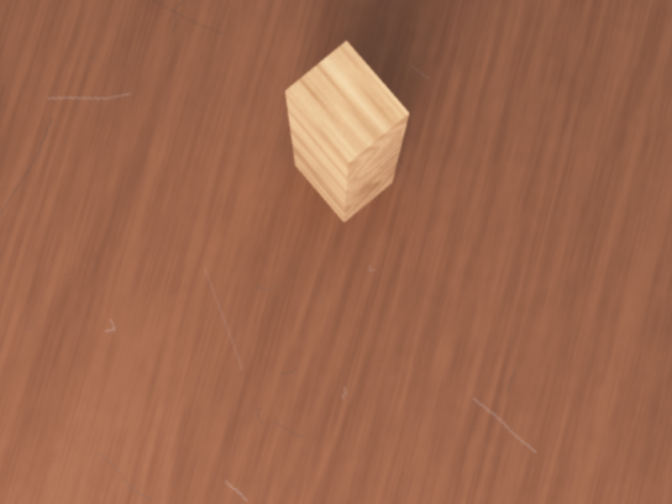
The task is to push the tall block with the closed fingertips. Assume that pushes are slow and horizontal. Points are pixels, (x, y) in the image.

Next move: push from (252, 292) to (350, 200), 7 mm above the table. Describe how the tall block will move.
It slides, and turns counterclockwise by about 20° (seen from above).
